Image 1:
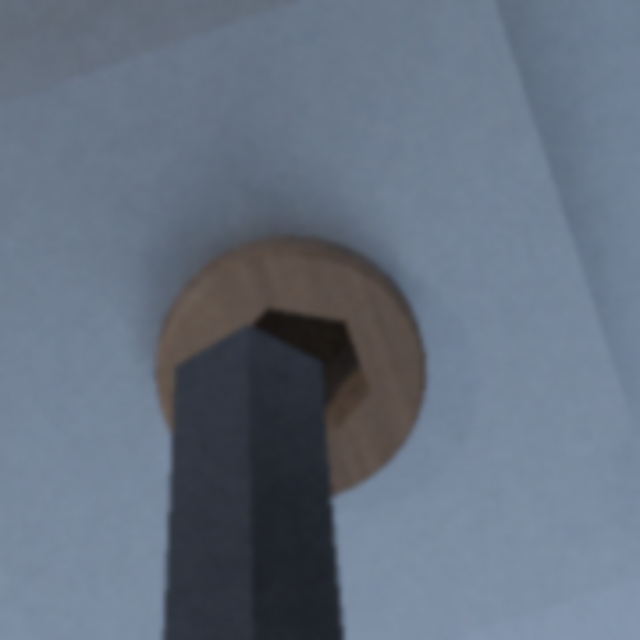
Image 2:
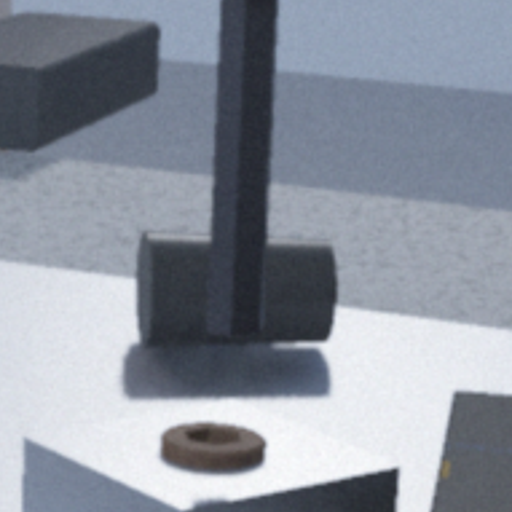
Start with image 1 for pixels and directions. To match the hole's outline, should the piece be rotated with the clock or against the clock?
against
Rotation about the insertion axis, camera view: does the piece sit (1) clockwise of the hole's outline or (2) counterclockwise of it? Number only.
1
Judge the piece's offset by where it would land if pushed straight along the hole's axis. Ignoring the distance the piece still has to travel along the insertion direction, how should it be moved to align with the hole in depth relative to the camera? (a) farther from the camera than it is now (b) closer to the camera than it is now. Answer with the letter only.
a
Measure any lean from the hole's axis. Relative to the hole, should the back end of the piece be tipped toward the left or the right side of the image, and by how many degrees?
Toward the right side, 3 degrees
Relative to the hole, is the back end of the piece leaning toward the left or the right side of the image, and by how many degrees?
Toward the left side, 3 degrees
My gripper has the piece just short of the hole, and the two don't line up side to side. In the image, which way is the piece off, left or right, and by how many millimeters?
Left, 2 mm
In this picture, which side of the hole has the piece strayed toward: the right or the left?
It has strayed toward the left.
